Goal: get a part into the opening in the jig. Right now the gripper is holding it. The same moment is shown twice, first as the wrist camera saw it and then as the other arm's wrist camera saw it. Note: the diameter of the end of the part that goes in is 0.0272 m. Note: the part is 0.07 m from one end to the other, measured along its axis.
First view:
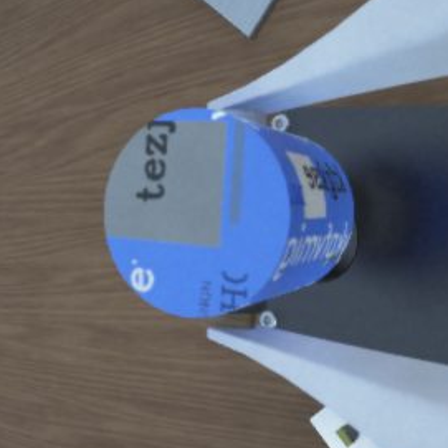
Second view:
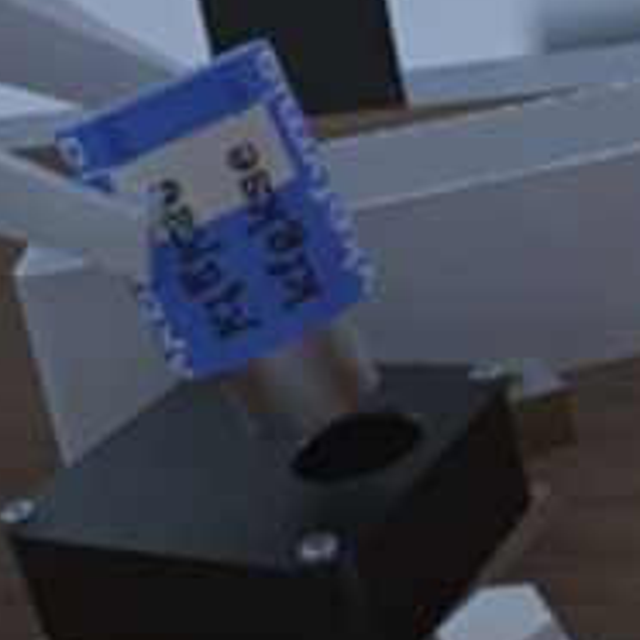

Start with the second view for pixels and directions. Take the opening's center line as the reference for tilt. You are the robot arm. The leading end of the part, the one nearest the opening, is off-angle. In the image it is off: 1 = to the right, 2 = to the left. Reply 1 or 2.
1
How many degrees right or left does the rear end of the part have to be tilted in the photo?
9° right.
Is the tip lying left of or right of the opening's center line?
left
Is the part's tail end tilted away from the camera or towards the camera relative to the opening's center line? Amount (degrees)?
away, 8°
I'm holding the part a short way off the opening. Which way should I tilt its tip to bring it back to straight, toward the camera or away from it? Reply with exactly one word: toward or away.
away
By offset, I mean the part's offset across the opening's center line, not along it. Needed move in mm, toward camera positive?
-5.4 mm
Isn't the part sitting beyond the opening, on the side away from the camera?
No
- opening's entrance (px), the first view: [317, 237]
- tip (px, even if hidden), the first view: [299, 212]
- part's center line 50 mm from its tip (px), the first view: [230, 212]
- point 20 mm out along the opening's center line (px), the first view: [283, 238]
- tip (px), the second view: [316, 407]
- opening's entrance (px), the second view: [356, 443]
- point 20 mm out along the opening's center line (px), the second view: [332, 357]
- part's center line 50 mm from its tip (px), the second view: [207, 180]
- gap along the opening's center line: 12.8 mm
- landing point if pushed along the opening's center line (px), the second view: [332, 464]
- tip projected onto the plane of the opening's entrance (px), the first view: [320, 212]
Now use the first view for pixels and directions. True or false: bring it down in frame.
True
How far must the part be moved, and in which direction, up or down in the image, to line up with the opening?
7.7 mm down
